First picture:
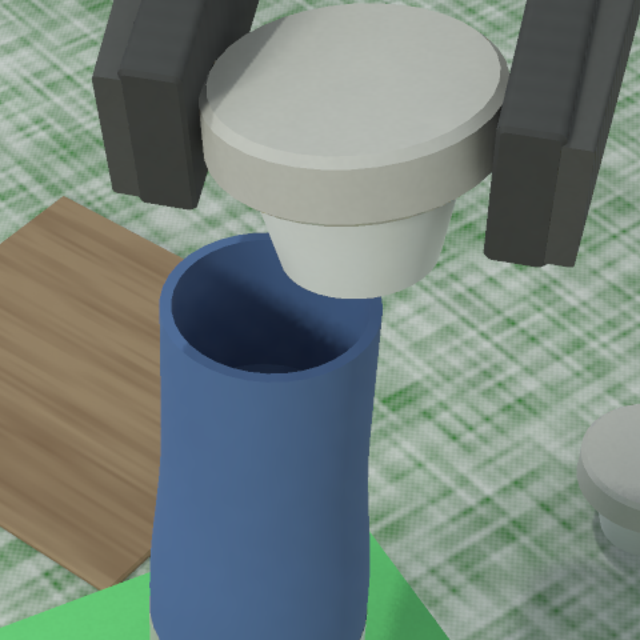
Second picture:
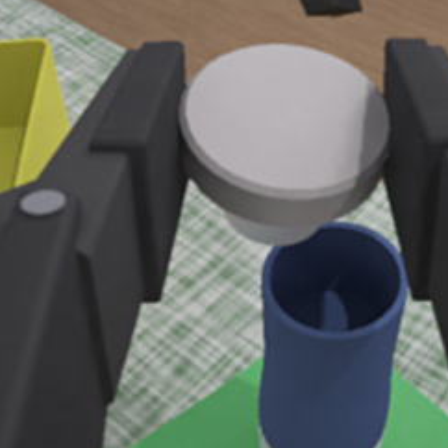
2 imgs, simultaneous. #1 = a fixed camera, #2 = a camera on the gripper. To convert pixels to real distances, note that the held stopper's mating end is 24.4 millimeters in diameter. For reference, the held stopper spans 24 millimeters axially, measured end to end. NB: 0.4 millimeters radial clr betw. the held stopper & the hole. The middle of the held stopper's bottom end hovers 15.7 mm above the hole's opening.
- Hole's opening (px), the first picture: [270, 304]
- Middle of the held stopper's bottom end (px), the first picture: [359, 250]
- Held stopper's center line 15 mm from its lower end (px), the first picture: [354, 142]
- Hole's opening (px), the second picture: [335, 276]
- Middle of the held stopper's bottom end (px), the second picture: [273, 203]
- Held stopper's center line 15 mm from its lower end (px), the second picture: [282, 146]
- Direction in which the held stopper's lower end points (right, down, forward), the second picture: [-0.07, 0.78, 0.63]
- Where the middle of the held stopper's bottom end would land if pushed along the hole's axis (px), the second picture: [274, 256]
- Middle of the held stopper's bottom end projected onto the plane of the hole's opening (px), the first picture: [351, 347]
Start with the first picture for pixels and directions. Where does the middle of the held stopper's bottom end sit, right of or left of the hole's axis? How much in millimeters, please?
10.4 mm right
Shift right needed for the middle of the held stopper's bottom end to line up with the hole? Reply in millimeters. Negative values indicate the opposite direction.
-10.4
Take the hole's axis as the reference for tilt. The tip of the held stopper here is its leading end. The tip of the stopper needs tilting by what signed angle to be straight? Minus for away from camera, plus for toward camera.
-5°
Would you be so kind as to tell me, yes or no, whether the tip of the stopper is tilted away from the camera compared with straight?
No
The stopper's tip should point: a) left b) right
a
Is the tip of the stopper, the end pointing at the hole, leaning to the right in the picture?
Yes
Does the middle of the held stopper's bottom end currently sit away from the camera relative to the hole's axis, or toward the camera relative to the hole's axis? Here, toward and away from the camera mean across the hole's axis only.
Toward
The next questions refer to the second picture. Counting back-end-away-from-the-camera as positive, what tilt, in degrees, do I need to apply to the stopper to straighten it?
3 degrees
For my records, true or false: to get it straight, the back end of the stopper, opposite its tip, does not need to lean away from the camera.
False
